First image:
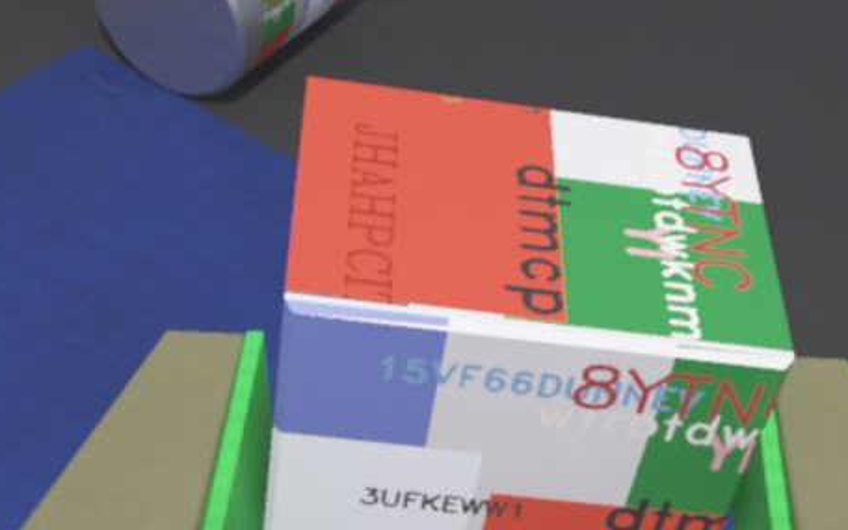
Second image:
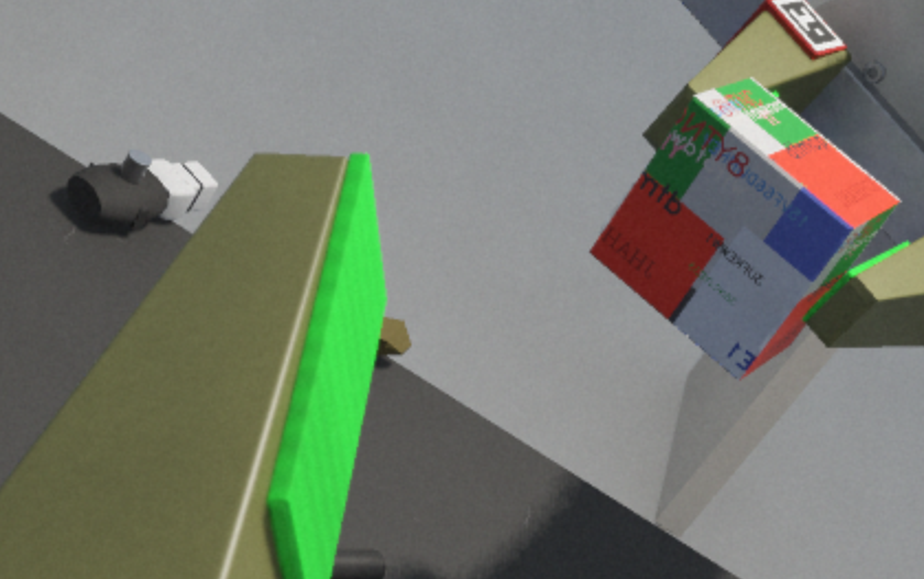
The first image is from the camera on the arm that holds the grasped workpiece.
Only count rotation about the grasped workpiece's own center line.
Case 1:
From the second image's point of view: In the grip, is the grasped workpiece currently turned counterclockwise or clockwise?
counterclockwise
